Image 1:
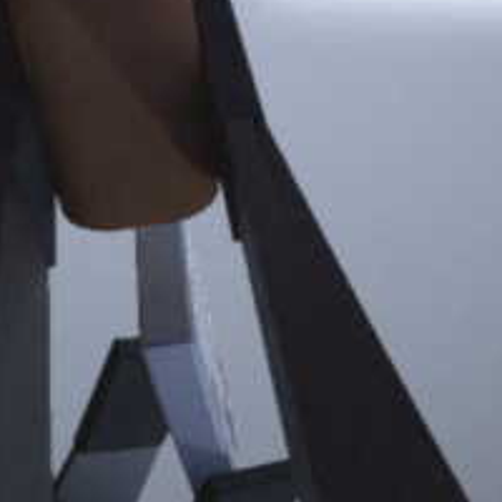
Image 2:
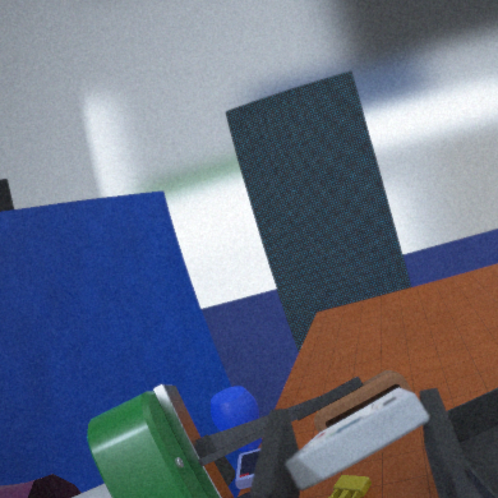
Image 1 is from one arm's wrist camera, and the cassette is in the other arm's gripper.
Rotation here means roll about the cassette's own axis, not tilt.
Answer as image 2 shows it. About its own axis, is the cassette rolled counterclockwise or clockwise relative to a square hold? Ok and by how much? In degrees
Counterclockwise, 22 degrees

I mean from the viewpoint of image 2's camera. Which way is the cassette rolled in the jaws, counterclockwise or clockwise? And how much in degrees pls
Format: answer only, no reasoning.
Counterclockwise, 22 degrees

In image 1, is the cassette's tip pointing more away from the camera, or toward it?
Toward

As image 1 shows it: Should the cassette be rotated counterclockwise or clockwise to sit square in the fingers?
Counterclockwise
